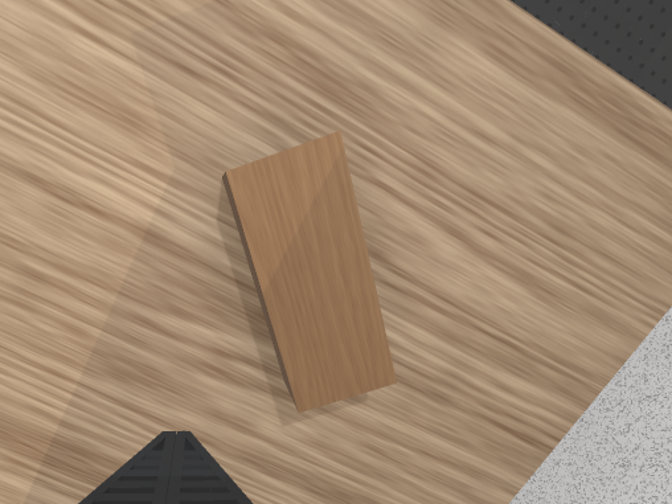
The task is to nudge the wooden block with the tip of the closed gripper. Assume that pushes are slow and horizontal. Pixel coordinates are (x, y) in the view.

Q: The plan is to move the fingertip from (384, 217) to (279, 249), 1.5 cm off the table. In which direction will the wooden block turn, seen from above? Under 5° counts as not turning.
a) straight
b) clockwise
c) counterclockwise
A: c
